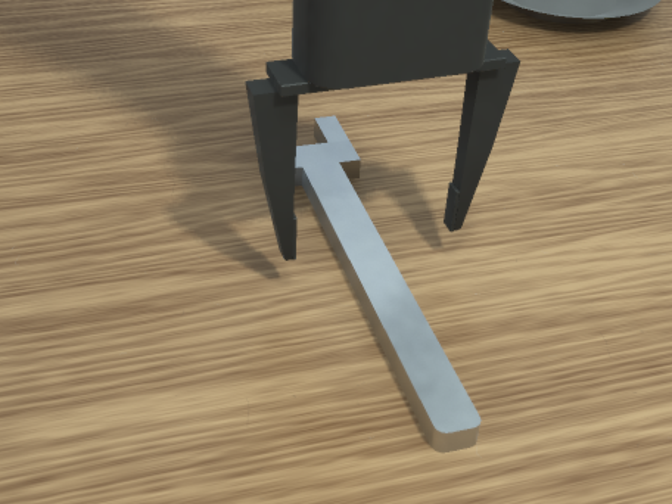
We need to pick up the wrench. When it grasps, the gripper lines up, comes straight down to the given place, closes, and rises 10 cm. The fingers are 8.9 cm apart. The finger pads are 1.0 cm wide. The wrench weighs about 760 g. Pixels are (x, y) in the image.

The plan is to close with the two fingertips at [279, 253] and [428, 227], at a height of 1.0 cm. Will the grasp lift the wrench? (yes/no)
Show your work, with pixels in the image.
Way in: clear.
The fingers overlap it by 0.4 cm from their tips.
Width at the pads: 2.3 cm
Once gripped, the pads press on it head-on.
Weight: about 760 g
Center of mass: [357, 244], 0.1 cm horizontally from the middle of where it's gripped
The pads can hold that.
Answer: yes
